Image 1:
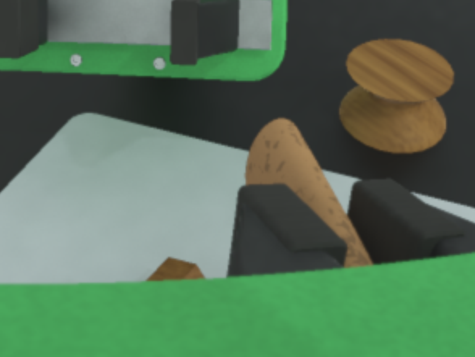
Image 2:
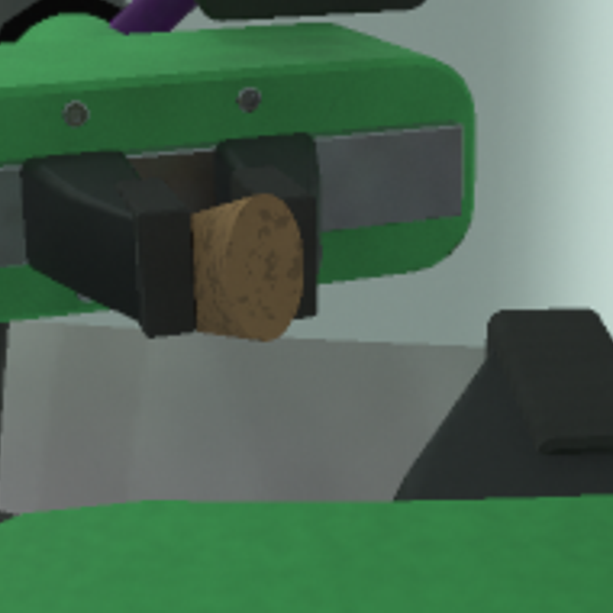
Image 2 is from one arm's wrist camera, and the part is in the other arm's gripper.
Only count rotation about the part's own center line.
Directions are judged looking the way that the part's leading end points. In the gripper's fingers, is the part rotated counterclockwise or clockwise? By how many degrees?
Counterclockwise, 7°
